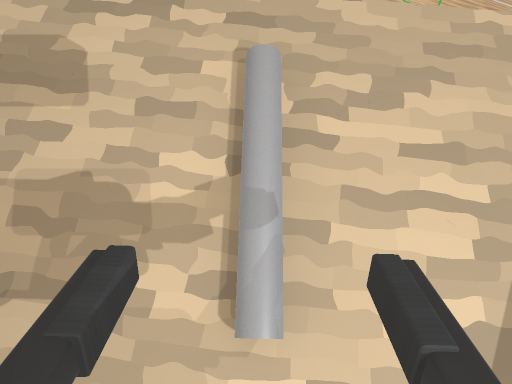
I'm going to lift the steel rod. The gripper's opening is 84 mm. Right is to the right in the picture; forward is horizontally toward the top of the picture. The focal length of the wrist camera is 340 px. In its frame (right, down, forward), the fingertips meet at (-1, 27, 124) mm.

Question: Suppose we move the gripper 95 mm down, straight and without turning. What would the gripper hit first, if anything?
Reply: The table

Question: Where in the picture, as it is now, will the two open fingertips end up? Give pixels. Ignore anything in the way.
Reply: (185, 288) and (319, 292)

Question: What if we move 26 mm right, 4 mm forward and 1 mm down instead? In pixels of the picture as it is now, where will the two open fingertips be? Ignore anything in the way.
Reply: (209, 252) and (435, 260)

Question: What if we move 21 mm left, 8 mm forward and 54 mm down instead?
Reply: (132, 264) and (293, 269)

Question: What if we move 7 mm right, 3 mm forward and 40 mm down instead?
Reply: (178, 271) and (354, 276)
